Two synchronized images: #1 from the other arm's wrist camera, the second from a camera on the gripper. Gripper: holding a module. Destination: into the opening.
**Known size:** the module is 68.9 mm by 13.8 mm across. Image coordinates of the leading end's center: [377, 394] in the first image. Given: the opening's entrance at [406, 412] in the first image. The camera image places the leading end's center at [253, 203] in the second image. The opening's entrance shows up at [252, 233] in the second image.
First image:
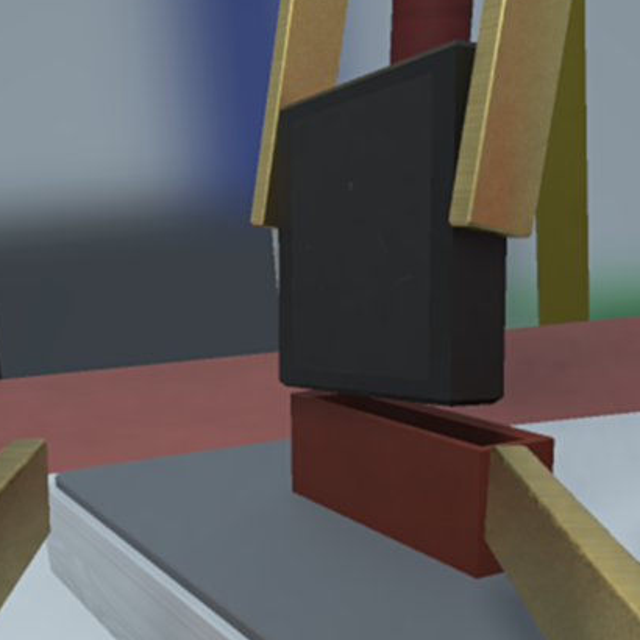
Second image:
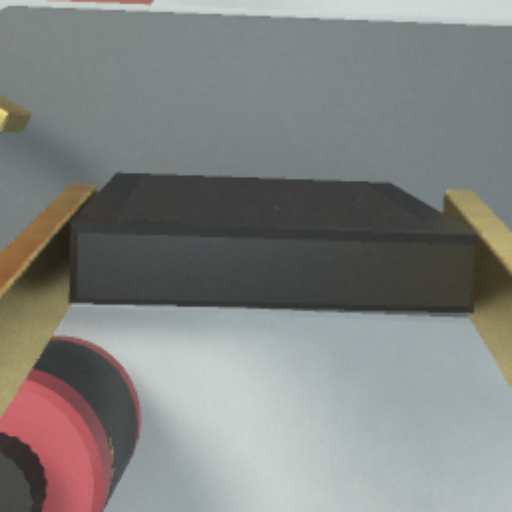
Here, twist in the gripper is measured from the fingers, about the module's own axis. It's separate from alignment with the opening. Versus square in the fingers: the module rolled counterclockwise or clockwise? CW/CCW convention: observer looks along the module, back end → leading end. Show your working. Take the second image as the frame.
Across its leading end, its midline runs from [122, 199] to [381, 208]
Square in the fingers, that would run from [122, 203] to [381, 203]
So it's rolled about 2° clockwise
=> Clockwise
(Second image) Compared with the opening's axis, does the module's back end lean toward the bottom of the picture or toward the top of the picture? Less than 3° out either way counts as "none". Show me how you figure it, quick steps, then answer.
Leading end at [253, 203]
50 mm back along its center line: [268, 245]
If it were straight, that would be at [247, 228]
The difference has a component of 16.8 px toward the bottom of the picture
At about 5.19 px/mm, that's 16.8 / 5.19 = 3.2 mm
Its back end leans asin(3.2 / 50) = 4° that way, so its leading end points toward the top of the picture
=> Down
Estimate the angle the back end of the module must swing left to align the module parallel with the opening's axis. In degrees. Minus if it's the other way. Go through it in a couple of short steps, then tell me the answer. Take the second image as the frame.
Leading end at [253, 203]
50 mm back along its center line: [268, 245]
If it were straight, that would be at [247, 228]
The difference has a component of 21.2 px right
At about 5.22 px/mm, that's 21.2 / 5.22 = 4.1 mm
Its back end leans asin(4.1 / 50) = 5° that way, so its leading end points left
=> 5
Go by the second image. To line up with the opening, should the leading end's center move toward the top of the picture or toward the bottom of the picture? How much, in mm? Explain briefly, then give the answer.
Leading end at [253, 203], opening at [252, 233]
Gap along the axis ≈ 5.0 mm
Pushed straight in, it lands at [254, 201]
Its miss has a component of 31.4 px toward the top of the picture
Scale that way ≈ 3.81 px/mm
Offset = 31.4 / 3.81 = 8.2 mm
=> Down, 8.2 mm
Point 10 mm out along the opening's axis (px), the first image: [407, 370]
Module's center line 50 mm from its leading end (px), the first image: [379, 172]
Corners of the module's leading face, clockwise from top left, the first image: [286, 386], [322, 385], [493, 404], [451, 407]
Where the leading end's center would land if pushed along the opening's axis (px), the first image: [377, 415]
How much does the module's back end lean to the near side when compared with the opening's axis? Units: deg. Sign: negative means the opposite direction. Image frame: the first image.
-6
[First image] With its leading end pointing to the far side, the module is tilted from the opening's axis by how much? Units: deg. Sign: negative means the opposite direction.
-6
